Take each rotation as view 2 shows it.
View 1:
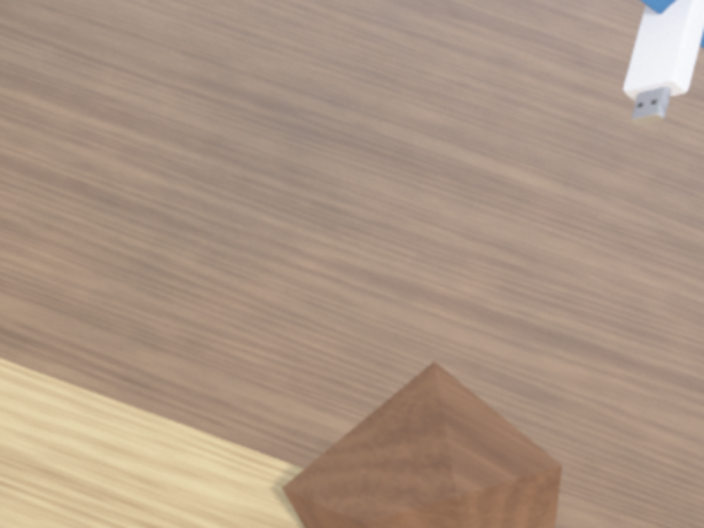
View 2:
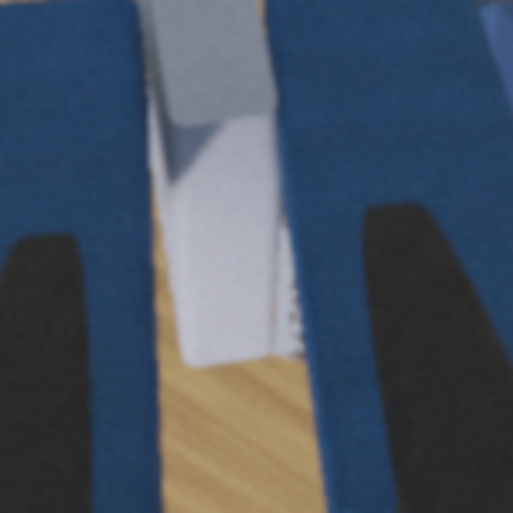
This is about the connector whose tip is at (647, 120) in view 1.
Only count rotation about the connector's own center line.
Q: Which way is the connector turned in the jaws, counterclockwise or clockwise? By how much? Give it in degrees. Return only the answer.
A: Counterclockwise, 4 degrees
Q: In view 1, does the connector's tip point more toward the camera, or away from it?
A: Toward
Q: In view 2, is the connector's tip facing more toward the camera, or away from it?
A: Away
